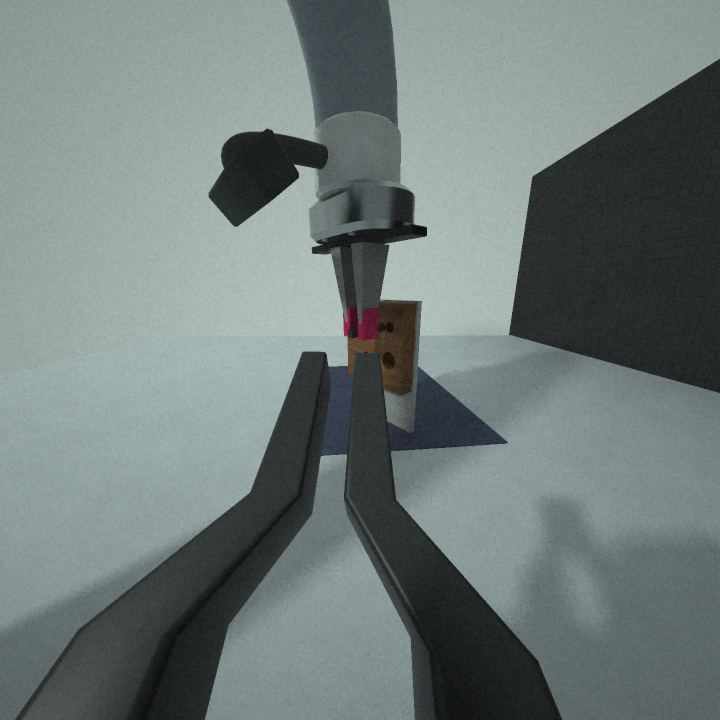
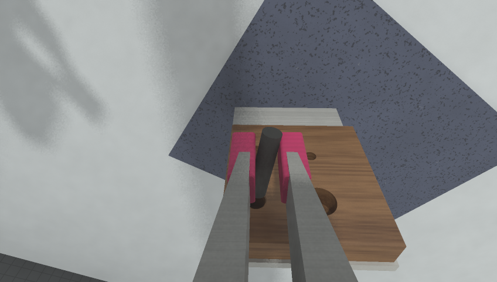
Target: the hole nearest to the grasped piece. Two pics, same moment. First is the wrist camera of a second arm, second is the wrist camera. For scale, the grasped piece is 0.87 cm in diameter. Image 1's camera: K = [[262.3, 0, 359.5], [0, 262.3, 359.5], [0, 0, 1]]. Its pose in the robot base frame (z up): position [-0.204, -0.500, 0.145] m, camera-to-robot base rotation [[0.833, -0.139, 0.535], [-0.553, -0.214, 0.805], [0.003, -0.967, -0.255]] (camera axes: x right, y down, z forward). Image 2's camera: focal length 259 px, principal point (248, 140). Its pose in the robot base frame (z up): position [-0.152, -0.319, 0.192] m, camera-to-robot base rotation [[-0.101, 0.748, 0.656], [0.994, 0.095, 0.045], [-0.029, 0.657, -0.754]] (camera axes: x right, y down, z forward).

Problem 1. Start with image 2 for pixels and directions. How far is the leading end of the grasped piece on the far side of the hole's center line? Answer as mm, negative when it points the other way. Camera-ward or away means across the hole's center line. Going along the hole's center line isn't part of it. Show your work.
Image 2: tip at (257, 191), hole at (255, 199)
Image 1: tip at (383, 326), hole at (389, 327)
Let g be the gap along the axis, d the offset away from image 2's camera, and s the offset to the right in image 2
s ≈ 0.6 mm
In image 2 it looks 4.0 mm out along the axis: 0.59 g + 0.81 d = 4.0
In image 1 it looks -1.0 mm across the axis (down is positive): 0.98 d - 0.2 s = -1.0
Solving: g = 8.0 mm, d = -0.9 mm
=> -0.9

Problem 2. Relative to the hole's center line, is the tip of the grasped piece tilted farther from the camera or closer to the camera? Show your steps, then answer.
If it were straight, the grasped piece would be seen about 38° from end-on
It's seen about 45° from end-on
Its back end leans 45 - 38 = 7° farther from the camera, so its tip points closer to the camera
=> Closer

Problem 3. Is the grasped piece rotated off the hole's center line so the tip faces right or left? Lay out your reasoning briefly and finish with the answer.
Tip at (257, 191)
30 mm back along its center line: (269, 142)
If it were straight, that would be at (258, 146)
The difference has a component of 11.3 px right
At about 2.36 px/mm, that's 11.3 / 2.36 = 4.8 mm
Its back end leans asin(4.8 / 30) = 9° that way, so its tip points left
=> Left
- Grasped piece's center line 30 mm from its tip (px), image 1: (355, 332)
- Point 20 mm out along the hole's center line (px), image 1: (374, 329)
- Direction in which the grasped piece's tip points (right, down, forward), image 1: [0.86, -0.23, 0.46]
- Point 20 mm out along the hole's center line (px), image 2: (256, 173)
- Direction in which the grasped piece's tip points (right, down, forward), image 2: [-0.16, 0.81, 0.57]
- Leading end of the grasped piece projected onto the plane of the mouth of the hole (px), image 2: (256, 201)
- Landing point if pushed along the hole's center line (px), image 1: (388, 326)

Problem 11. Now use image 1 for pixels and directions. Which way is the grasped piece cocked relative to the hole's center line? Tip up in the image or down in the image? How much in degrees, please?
Up, 4°
